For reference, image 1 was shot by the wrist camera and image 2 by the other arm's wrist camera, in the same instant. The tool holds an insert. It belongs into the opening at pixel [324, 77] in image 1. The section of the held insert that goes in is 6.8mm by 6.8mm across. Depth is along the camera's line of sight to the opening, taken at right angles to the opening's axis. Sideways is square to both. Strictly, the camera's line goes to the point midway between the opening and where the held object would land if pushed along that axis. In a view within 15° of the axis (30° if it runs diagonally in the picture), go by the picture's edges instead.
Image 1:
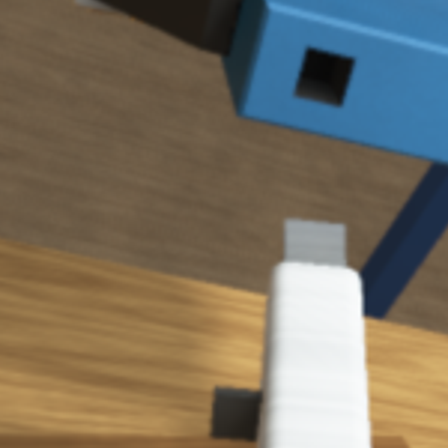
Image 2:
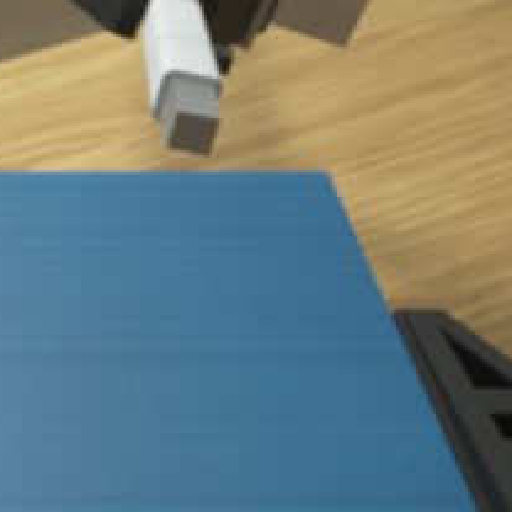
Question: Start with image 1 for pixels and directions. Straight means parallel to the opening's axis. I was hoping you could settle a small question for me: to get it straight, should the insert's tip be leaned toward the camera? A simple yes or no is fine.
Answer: No

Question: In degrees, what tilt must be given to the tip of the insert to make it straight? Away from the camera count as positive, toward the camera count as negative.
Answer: +4°

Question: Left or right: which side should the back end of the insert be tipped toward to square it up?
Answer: Right

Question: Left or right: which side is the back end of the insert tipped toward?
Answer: Left

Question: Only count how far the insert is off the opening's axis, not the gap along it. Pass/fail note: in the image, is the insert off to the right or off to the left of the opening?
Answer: Off to the left

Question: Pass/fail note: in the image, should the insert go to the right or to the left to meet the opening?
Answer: To the right

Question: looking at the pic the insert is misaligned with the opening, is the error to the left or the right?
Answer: to the left

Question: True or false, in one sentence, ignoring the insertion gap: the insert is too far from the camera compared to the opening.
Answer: True, it is too far from the camera.

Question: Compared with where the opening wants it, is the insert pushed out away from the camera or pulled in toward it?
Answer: Pushed out

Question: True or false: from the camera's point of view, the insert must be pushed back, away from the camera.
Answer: False

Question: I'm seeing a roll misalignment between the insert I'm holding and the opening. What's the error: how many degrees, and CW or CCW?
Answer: 9° CCW

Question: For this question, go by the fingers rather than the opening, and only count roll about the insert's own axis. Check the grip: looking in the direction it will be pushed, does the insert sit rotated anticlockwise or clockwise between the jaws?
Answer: It sits rotated clockwise between the jaws.

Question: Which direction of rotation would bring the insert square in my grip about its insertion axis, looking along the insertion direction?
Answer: Counterclockwise

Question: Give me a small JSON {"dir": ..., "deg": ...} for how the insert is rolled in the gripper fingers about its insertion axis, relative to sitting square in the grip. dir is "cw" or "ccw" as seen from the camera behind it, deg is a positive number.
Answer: {"dir": "cw", "deg": 7}
